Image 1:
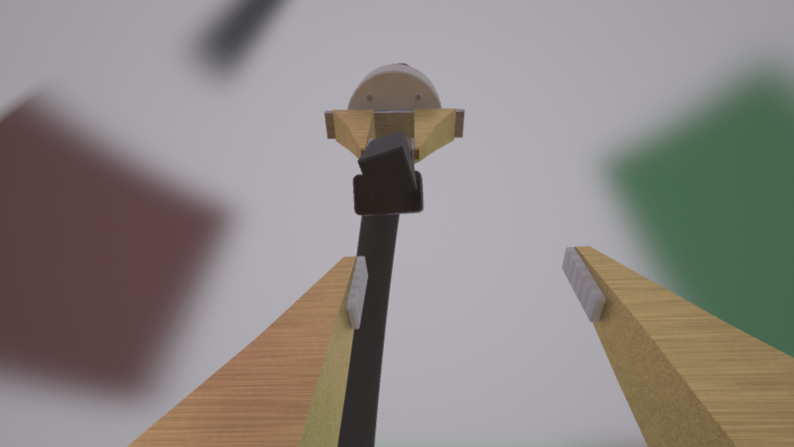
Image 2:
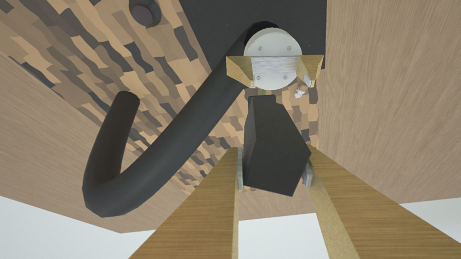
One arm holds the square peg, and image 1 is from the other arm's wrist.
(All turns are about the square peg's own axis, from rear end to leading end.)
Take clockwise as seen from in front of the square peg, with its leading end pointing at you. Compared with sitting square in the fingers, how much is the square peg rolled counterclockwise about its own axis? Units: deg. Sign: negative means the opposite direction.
17.7
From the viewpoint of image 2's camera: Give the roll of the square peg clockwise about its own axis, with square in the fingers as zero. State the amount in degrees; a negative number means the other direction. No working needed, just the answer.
17.7
